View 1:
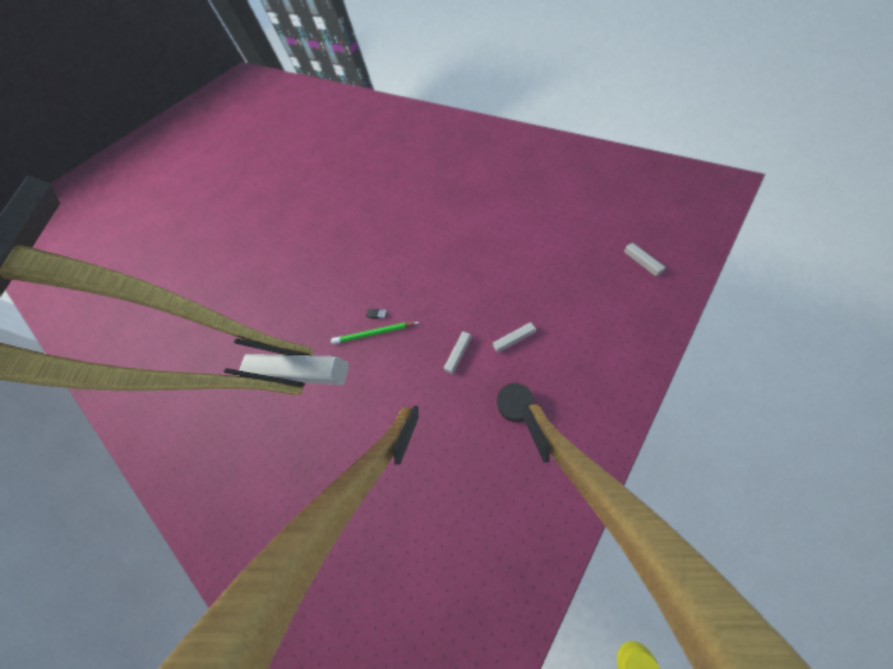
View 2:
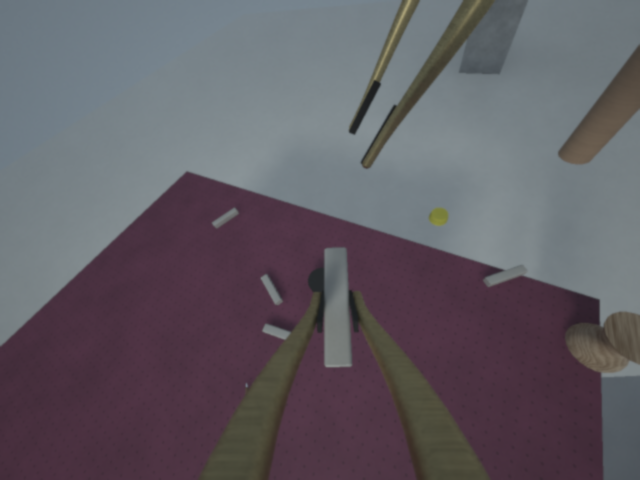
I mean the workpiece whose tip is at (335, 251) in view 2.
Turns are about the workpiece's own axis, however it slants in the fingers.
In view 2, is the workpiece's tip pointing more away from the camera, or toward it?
Away
